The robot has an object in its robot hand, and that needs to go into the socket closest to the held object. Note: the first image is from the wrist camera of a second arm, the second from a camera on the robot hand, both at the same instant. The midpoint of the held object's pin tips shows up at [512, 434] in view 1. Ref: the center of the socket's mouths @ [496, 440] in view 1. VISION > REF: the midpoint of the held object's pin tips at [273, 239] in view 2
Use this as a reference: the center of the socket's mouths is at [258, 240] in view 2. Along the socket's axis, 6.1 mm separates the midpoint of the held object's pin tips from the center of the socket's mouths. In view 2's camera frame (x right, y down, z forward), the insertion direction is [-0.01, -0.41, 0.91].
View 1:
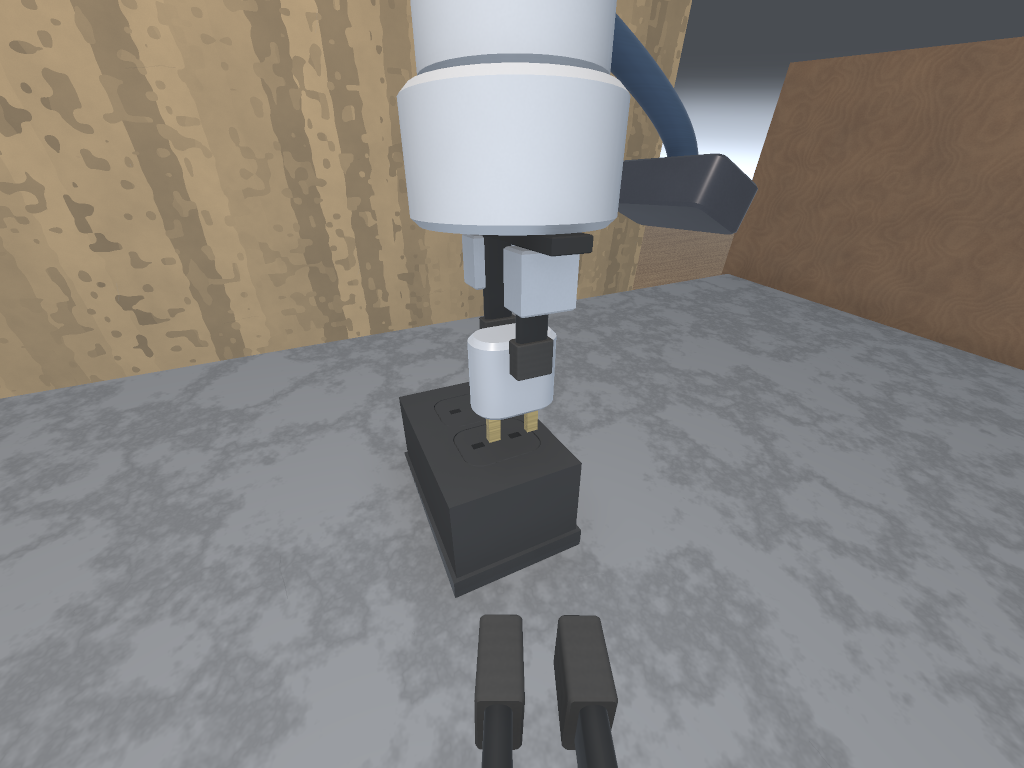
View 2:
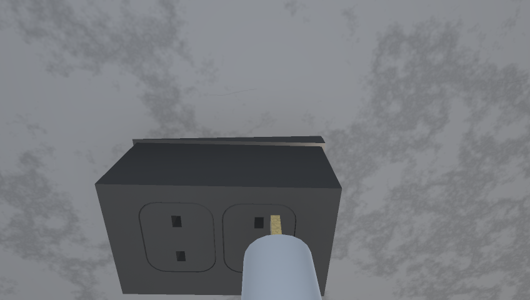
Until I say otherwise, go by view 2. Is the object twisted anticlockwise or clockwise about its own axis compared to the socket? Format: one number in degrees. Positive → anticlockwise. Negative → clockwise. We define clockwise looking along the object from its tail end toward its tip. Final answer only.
0

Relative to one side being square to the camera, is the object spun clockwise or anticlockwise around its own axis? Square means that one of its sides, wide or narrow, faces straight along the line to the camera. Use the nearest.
clockwise

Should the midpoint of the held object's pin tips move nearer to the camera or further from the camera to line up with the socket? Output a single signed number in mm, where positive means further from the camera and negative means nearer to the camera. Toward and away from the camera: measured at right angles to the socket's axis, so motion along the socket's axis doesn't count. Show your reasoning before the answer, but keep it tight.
View 2: tip at [273, 239], socket at [258, 240]
View 1: tip at [512, 434], socket at [496, 440]
Let g be the gap along the axis, d the offset away from view 2's camera, and s the offset to the right in view 2
s ≈ 7.3 mm
In view 2 it looks -0.5 mm out along the axis: 0.68 g + 0.74 d - 0.03 s = -0.5
In view 1 it looks 2.6 mm out along the axis: 0.81 g - 0.25 d - 0.53 s = 2.6
Solving: g = 6.1 mm, d = -6.0 mm
Answer: 6.0

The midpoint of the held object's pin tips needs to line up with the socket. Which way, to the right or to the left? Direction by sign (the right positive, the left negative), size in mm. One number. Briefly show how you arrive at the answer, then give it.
Tip at [273, 239], socket at [258, 240]
Gap along the axis ≈ 6.1 mm
Pushed straight in, it lands at [273, 230]
Its miss has a component of 14.9 px to the right
Scale that way ≈ 2.05 px/mm
Offset = 14.9 / 2.05 = 7.3 mm
Answer: -7.3

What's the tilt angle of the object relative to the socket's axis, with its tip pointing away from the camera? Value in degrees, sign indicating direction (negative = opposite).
0

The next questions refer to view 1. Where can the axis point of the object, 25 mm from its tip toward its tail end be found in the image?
[512, 394]

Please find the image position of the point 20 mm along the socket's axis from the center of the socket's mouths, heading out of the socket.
[495, 409]

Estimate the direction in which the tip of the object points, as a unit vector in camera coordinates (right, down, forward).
[0.00, 0.89, 0.45]

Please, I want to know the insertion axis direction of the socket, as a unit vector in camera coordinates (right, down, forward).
[0.01, 0.89, 0.45]

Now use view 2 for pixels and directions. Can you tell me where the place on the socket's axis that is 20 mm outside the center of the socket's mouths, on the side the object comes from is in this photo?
[258, 273]

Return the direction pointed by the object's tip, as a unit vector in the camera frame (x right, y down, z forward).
[-0.01, -0.41, 0.91]

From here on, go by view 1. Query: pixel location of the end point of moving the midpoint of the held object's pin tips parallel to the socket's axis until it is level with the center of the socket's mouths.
[512, 443]

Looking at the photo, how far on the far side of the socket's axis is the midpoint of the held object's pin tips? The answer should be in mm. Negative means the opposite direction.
-3.7

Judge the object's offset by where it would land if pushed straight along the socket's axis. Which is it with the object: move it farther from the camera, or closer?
Move it farther from the camera, 3.7 mm.
